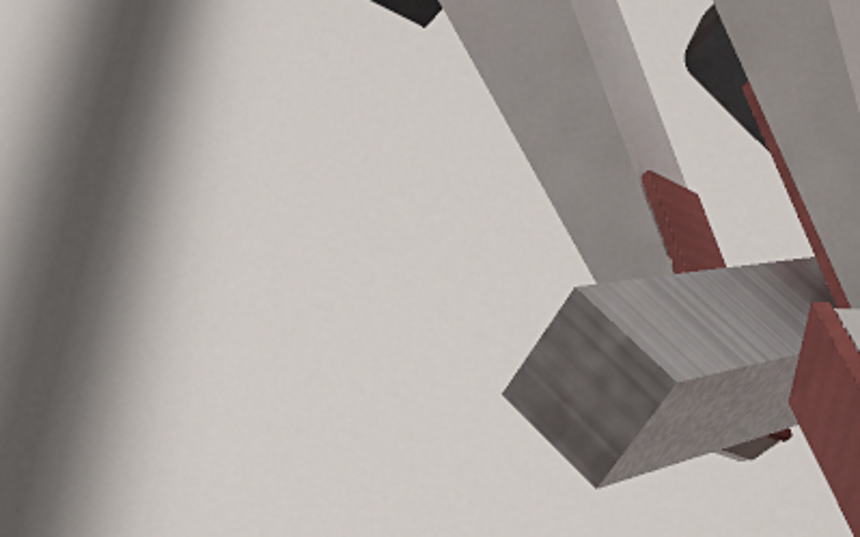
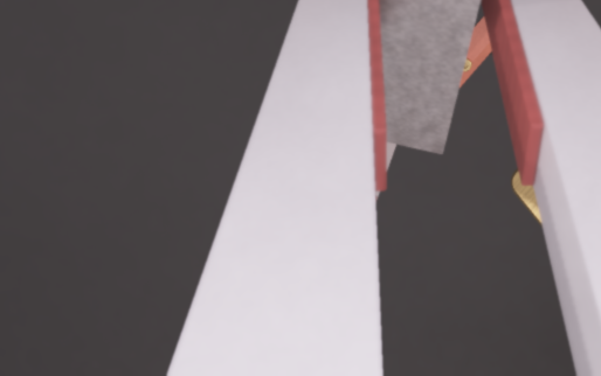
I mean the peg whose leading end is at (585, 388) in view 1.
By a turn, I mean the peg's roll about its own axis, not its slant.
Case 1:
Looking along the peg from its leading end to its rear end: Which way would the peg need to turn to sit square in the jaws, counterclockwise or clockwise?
clockwise
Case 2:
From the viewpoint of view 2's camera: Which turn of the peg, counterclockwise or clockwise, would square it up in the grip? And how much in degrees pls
15° counterclockwise
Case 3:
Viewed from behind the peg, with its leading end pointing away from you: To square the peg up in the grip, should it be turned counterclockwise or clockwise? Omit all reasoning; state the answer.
counterclockwise
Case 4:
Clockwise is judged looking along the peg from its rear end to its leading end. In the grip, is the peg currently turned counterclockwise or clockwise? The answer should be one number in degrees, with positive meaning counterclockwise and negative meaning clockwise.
-15
